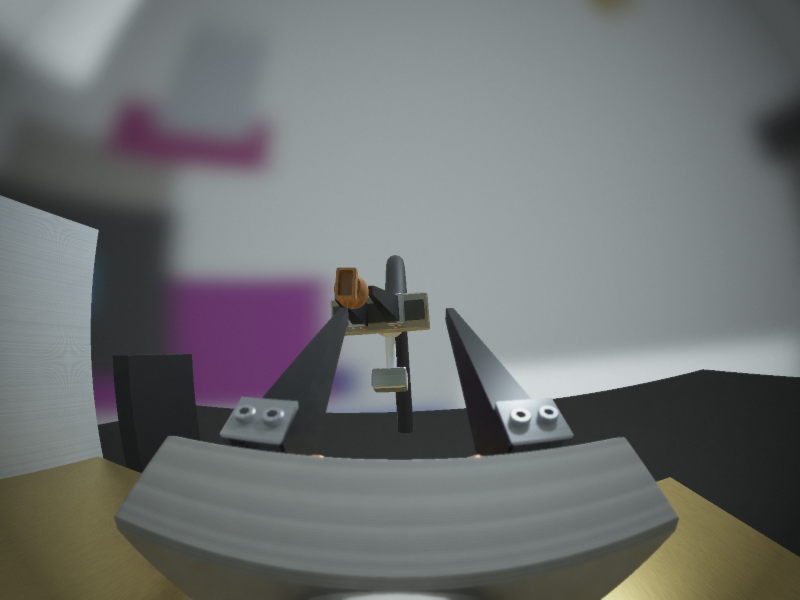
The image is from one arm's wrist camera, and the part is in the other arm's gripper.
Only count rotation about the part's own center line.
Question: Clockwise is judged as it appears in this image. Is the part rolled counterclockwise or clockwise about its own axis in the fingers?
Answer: clockwise
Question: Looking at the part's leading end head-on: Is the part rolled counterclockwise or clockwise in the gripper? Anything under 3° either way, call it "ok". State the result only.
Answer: clockwise
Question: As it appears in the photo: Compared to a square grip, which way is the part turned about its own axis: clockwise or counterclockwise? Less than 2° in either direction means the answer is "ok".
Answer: clockwise
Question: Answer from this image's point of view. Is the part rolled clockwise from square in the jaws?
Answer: yes
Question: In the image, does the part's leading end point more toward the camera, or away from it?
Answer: toward
